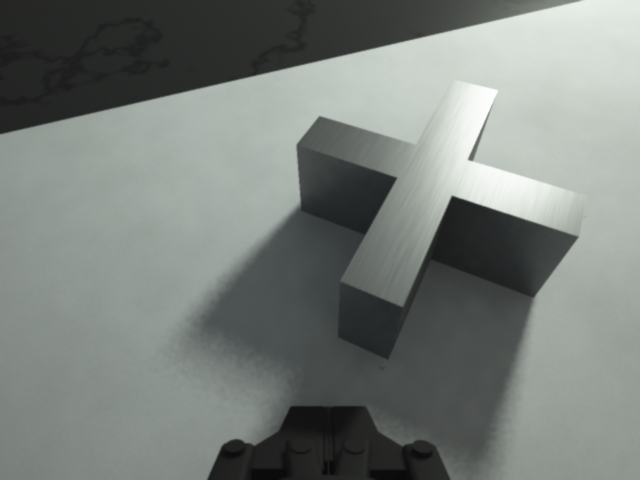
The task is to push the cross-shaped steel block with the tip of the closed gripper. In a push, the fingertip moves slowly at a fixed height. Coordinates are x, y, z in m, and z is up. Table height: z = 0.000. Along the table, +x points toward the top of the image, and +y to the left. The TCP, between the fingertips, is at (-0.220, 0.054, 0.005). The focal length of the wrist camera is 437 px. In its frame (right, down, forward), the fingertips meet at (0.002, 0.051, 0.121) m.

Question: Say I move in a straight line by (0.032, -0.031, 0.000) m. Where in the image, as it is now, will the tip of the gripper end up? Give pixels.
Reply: (422, 319)

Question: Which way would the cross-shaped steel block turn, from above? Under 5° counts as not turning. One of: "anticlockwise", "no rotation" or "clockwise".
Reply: anticlockwise

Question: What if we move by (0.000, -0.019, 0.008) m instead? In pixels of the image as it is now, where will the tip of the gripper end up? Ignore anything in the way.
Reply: (402, 416)
